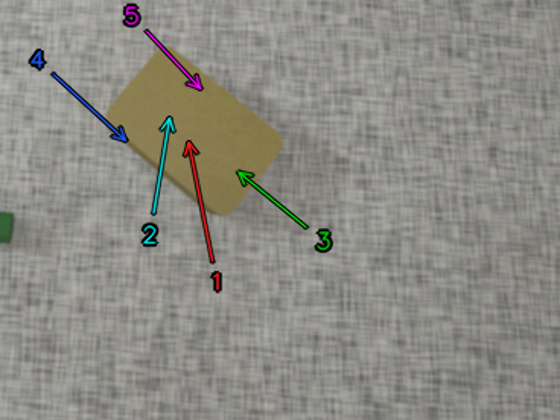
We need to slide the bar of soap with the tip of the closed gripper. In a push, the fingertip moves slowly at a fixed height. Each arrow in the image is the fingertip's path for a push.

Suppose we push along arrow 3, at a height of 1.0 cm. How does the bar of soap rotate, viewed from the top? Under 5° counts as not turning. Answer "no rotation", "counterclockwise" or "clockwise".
no rotation
